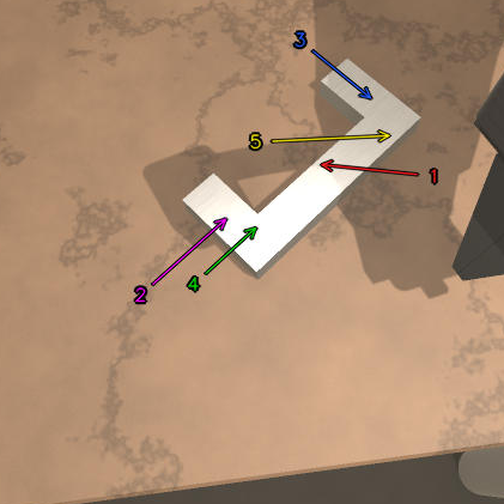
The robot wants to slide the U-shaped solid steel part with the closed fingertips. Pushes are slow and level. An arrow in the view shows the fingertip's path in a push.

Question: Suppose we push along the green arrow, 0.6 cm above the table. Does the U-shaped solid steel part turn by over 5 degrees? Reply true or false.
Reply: false
